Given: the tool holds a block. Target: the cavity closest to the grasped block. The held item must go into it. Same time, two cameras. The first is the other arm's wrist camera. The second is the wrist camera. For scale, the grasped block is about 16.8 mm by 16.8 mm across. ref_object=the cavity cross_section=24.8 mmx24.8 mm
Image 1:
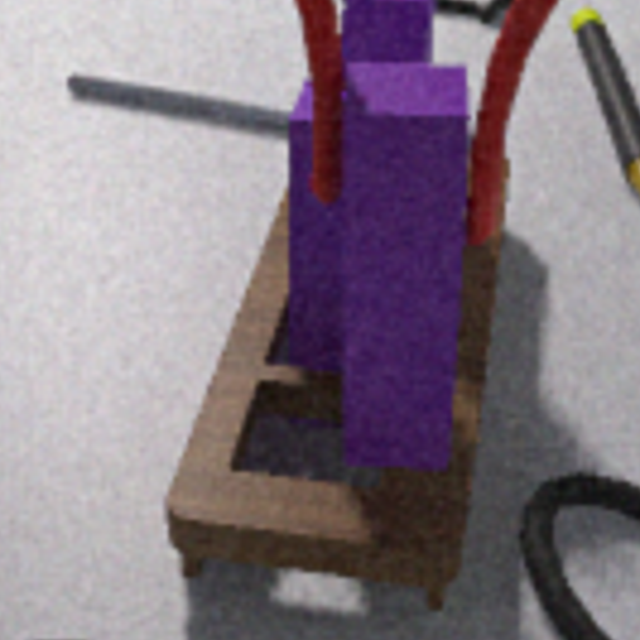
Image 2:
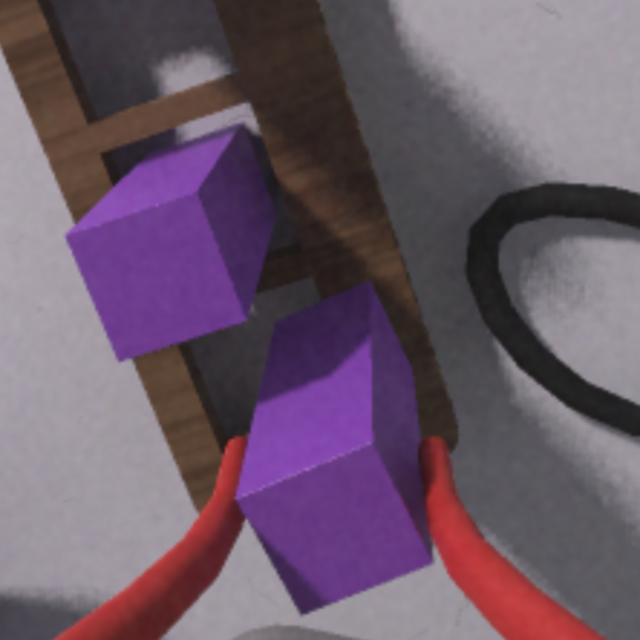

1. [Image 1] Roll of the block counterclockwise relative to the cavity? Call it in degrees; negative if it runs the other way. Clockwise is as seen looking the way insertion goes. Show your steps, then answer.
Across its leading end, its midline runs from x=346, y=432 to x=447, y=435
Matched to the cavity, that would run from x=346, y=428 to x=447, y=439
So it's rolled about 6° counterclockwise
=> 6
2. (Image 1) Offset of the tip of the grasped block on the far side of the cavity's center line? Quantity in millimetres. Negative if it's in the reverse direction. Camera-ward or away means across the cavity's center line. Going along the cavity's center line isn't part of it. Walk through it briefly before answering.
Image 1: leading end at x=396, y=433, cavity at x=315, y=431
Image 2: leading end at x=344, y=345, cavity at x=265, y=368
Let g be the gap along the axis, d the offset away from image 1's camera, and s the offset to the right in image 1
s ≈ 13.6 mm
In image 1 it looks -0.2 mm out along the axis: 0.77 g + 0.64 d - 0.02 s = -0.2
In image 2 it looks -6.2 mm out along the axis: 0.34 g - 0.74 d - 0.58 s = -6.2
Solving: g = 1.4 mm, d = -1.6 mm
=> -1.6
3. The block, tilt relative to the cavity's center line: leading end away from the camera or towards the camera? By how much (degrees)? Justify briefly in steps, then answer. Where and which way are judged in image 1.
If it were straight, the block would be seen about 51° from end-on
It's seen about 49° from end-on
Its rear end leans 51 - 49 = 2° towards the camera, so its leading end points away from the camera
=> 2° away
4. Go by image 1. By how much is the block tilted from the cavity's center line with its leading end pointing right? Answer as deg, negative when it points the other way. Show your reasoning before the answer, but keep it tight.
Leading end at x=396, y=433
50 mm back along its center line: x=405, y=169
If it were straight, that would be at x=412, y=166
The difference has a component of 7.5 px left
At about 6.99 px/mm, that's 7.5 / 6.99 = 1.1 mm
Its rear end leans asin(1.1 / 50) = 1° that way, so its leading end points right
=> 1
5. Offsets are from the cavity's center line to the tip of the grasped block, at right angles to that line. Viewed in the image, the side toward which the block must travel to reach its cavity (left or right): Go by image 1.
Left
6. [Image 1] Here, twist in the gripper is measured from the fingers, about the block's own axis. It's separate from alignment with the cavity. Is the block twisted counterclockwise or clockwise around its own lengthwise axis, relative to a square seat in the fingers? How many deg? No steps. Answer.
25° counterclockwise
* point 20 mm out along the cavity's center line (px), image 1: x=316, y=333
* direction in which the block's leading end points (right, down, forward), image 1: [0.04, 0.69, 0.73]
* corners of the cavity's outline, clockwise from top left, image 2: x=168, y=323, x=312, y=276, x=360, y=411, x=222, y=455
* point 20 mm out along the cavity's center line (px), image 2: x=257, y=412
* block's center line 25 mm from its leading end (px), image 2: x=341, y=403
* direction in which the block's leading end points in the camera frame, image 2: [0.01, -0.35, 0.94]
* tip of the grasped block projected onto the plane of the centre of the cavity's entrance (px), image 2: x=344, y=342
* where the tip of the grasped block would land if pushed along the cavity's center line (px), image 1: x=396, y=440
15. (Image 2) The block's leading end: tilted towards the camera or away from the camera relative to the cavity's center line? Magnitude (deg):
1° towards
